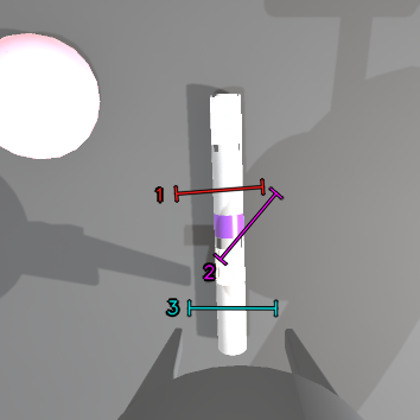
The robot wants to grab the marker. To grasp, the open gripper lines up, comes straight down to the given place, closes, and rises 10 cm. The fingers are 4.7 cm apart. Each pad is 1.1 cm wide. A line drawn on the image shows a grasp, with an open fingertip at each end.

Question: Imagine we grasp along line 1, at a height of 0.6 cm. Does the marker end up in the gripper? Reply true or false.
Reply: true
